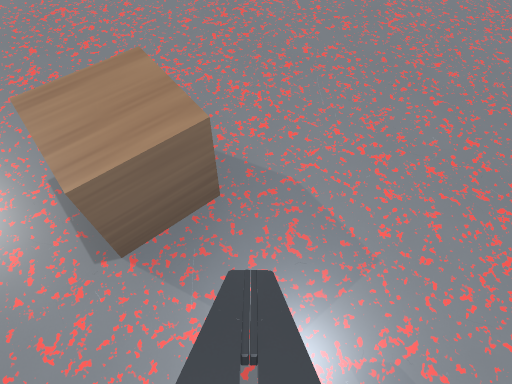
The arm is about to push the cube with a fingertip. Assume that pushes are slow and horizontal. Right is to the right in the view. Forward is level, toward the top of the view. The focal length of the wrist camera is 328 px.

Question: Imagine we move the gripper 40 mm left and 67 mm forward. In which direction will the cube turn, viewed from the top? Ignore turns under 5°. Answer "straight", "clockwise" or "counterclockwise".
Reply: counterclockwise
